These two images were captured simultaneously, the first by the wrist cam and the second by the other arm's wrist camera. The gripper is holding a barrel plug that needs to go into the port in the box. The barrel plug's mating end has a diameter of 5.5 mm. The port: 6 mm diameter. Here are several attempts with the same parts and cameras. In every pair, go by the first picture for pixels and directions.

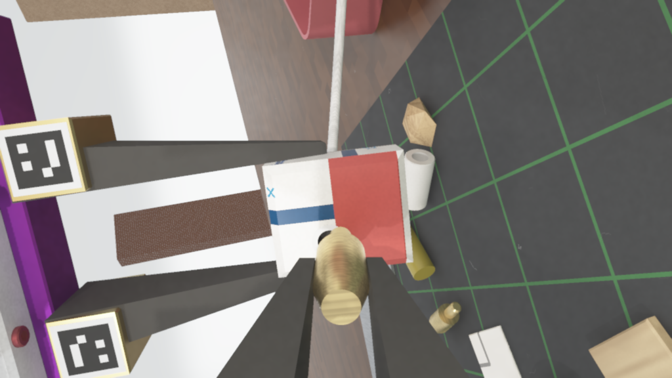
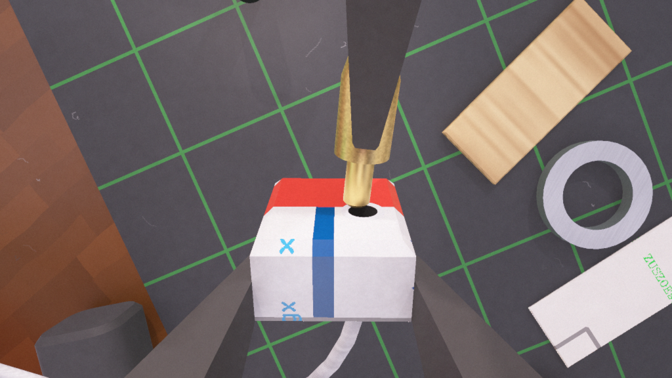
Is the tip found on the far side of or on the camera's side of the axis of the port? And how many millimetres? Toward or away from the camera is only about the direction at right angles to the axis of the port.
1 mm to the camera's side
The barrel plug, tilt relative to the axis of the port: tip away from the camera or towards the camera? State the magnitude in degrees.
5° towards
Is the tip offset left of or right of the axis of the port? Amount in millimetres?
3 mm right

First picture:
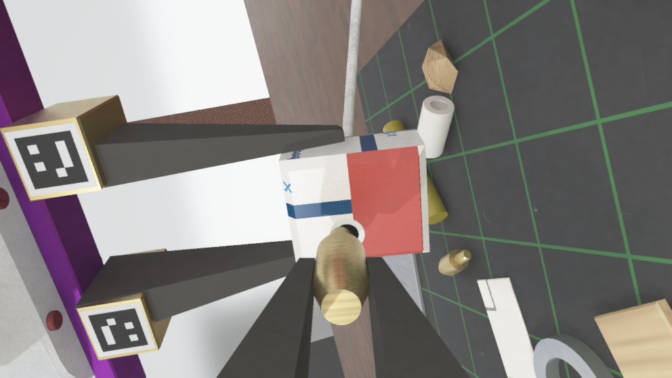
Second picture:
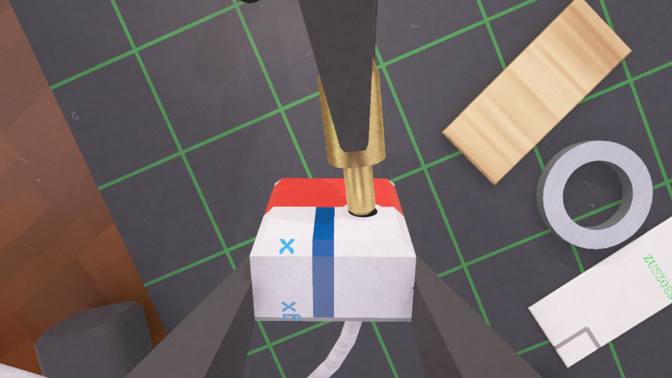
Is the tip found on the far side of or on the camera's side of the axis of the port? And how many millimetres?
0 mm
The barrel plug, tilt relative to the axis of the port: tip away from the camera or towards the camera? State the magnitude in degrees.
7° away
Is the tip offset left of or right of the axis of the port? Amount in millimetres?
2 mm left

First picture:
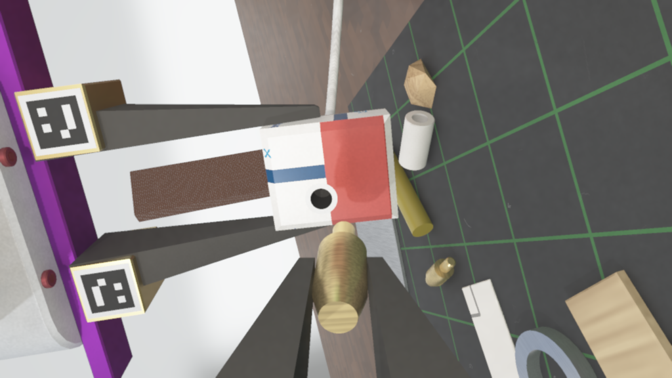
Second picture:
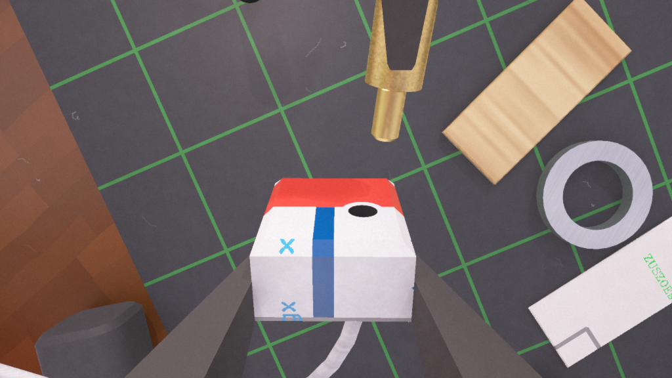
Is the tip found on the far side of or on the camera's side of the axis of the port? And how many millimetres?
3 mm to the far side
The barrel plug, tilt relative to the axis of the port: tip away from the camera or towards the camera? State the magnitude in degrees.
7° towards
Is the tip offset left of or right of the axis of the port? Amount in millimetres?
6 mm right

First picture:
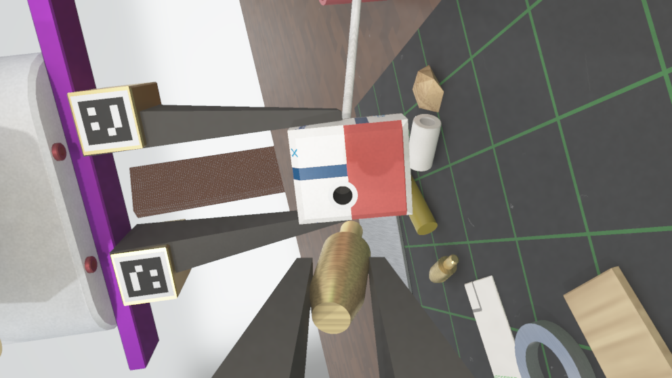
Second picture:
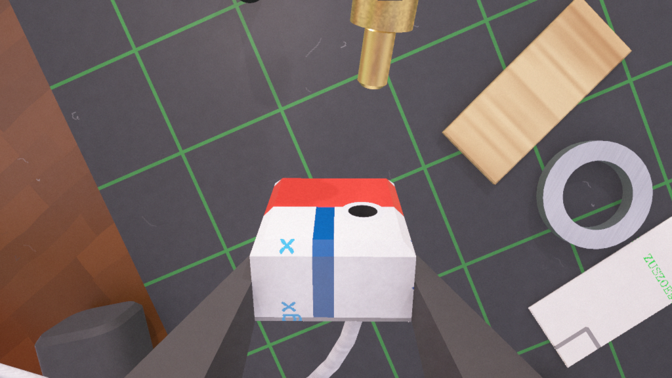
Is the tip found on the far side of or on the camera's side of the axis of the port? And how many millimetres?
1 mm to the far side
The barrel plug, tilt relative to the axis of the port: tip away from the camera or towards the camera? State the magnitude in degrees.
7° towards
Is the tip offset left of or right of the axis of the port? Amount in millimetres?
2 mm right
